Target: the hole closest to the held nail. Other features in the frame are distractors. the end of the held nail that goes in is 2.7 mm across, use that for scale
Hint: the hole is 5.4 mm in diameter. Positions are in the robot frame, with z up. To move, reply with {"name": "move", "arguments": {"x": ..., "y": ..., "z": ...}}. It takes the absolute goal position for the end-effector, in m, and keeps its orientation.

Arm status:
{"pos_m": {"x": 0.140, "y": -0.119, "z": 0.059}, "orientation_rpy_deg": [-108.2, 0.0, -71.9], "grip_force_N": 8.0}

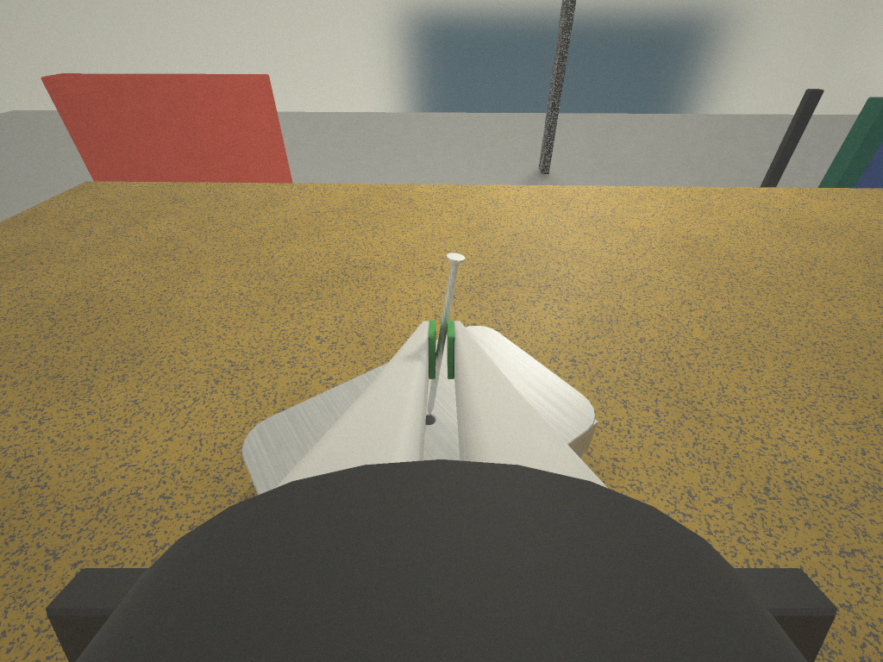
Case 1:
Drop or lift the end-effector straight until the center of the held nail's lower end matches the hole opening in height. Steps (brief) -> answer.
Now at {"x": 0.140, "y": -0.119, "z": 0.059}
Move by {"x": 0.000, "y": 0.000, "z": -0.001}
x: 0.140 + 0.000 = 0.140
y: -0.119 + 0.000 = -0.119
z: 0.059 - 0.001 = 0.058
=> {"name": "move", "arguments": {"x": 0.140, "y": -0.119, "z": 0.058}}

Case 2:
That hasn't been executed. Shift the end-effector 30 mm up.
{"name": "move", "arguments": {"x": 0.140, "y": -0.119, "z": 0.089}}
